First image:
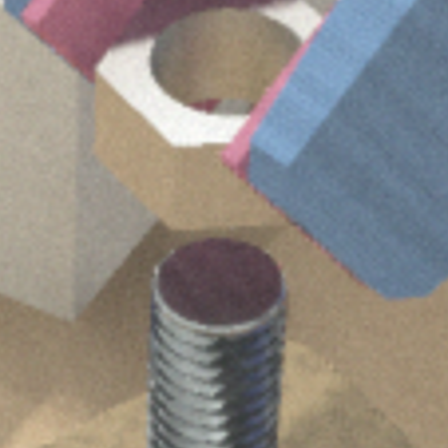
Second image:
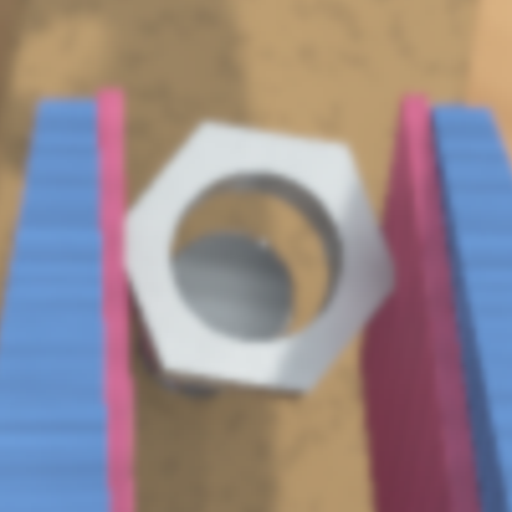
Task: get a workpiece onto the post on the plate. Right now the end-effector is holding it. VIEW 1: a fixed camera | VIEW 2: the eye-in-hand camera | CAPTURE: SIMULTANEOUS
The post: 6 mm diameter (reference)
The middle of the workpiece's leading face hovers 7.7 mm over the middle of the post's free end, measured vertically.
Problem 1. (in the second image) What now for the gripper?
It's lined up and straight, so slide it straight on.
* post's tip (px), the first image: (219, 282)
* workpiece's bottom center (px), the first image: (226, 152)
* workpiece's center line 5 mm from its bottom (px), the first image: (229, 63)
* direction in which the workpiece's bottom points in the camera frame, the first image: [-0.09, 0.79, 0.61]
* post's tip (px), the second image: (228, 296)
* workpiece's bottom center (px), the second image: (244, 273)
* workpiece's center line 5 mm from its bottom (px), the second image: (256, 256)
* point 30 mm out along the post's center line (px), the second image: (307, 188)
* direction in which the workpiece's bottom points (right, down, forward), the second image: [0.00, 0.11, 0.99]
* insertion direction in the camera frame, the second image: [0.00, 0.11, 0.99]
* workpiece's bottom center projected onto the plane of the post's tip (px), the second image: (227, 295)
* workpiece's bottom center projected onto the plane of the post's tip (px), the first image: (219, 282)

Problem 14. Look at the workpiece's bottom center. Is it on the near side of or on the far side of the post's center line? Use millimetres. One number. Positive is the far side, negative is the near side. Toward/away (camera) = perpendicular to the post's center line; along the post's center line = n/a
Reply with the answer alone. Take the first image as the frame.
0.0
